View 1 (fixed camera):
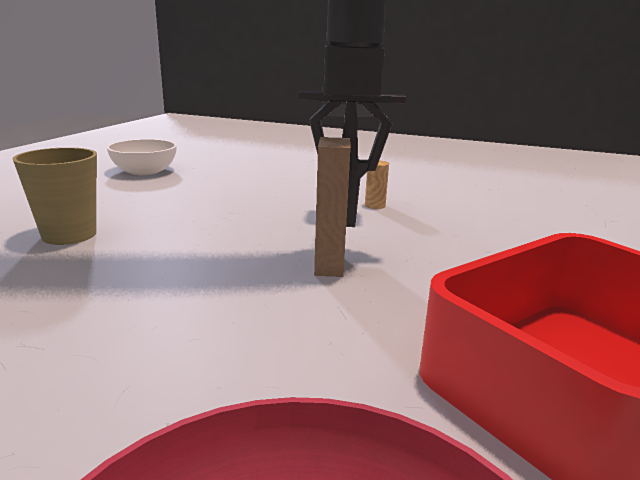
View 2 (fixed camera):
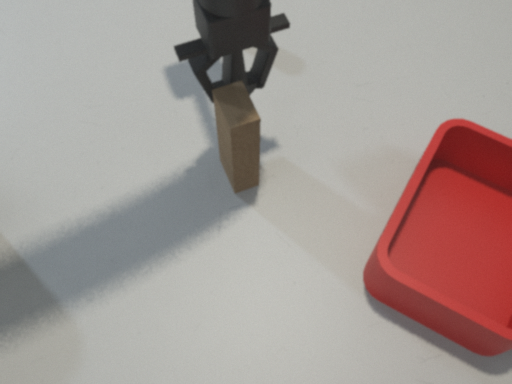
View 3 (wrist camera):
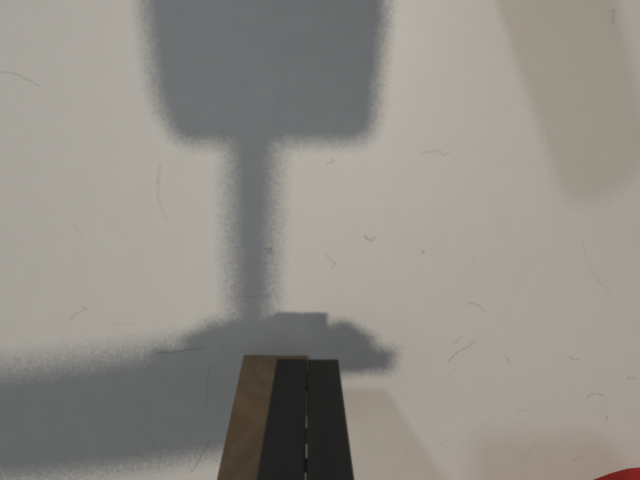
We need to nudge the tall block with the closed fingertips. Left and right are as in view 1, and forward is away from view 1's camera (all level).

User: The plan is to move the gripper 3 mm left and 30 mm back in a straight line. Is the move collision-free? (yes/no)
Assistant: no
